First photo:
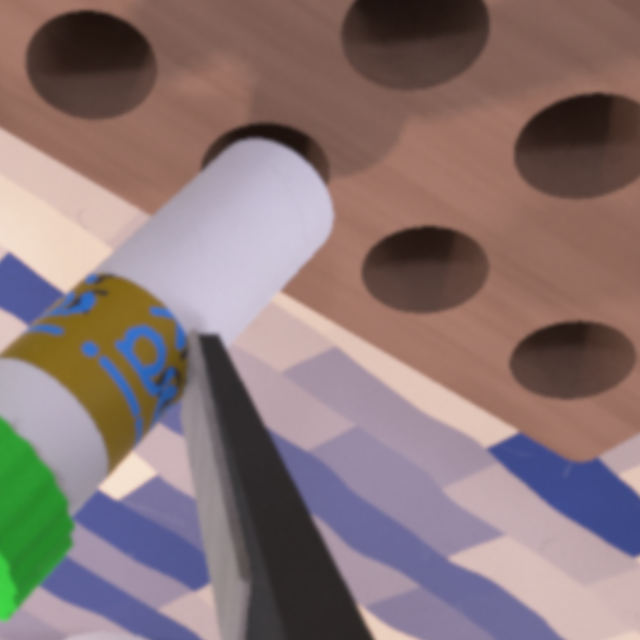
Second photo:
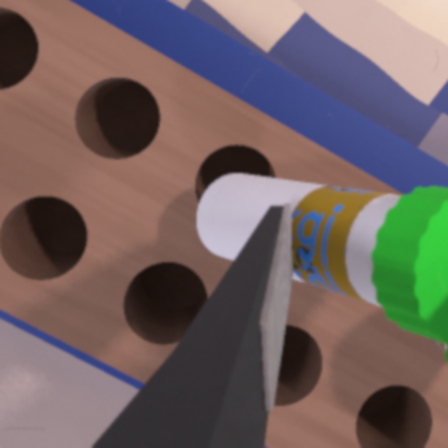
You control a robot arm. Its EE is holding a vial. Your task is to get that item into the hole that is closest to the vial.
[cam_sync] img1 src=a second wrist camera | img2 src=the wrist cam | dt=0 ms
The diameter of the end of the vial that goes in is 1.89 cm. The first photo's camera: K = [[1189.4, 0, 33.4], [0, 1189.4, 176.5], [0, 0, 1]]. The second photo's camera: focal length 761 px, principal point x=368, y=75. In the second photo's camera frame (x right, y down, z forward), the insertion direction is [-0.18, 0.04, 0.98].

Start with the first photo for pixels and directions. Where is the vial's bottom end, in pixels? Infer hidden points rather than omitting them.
x=275, y=194
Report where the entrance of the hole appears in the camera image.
x=264, y=173
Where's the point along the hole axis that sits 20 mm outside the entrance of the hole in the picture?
x=263, y=263
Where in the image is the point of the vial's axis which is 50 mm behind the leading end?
x=60, y=407
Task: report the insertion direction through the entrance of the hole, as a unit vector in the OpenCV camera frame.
[0.15, -0.64, 0.75]
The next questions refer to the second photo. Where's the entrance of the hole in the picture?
x=236, y=184
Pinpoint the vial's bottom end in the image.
x=232, y=214
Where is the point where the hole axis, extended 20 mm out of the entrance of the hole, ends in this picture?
x=236, y=194
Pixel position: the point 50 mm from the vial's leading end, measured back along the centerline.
x=375, y=246
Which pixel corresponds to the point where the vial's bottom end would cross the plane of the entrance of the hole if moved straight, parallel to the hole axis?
x=232, y=208
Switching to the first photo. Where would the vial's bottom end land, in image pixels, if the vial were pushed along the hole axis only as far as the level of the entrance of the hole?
x=276, y=145
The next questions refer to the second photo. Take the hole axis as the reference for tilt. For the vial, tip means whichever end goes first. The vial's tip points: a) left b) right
a
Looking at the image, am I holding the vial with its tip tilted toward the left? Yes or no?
Yes
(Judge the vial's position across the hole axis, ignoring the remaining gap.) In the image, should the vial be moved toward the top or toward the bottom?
Top
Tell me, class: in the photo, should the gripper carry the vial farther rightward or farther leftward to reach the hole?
It should carry it farther rightward.
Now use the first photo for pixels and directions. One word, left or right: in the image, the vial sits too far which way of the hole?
right
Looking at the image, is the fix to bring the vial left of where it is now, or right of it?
The fix is to bring it left.
